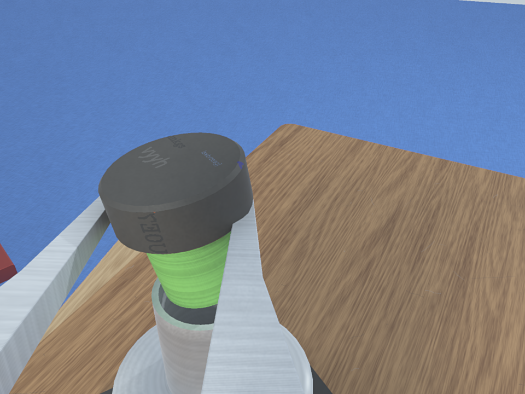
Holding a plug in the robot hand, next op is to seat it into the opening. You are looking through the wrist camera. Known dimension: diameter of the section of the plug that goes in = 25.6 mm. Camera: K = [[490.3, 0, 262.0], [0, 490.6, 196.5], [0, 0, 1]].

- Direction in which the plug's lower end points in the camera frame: [0.16, 0.82, 0.54]
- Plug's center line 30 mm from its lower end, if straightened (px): [196, 188]
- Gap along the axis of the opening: 3.2 mm
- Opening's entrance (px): [205, 288]
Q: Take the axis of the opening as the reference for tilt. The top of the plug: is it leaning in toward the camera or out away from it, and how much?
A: Out away from the camera, 3 degrees
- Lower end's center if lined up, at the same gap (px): [204, 280]
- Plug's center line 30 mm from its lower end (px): [178, 188]
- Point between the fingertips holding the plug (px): [181, 193]
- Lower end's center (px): [204, 277]
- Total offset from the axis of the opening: 1.1 mm
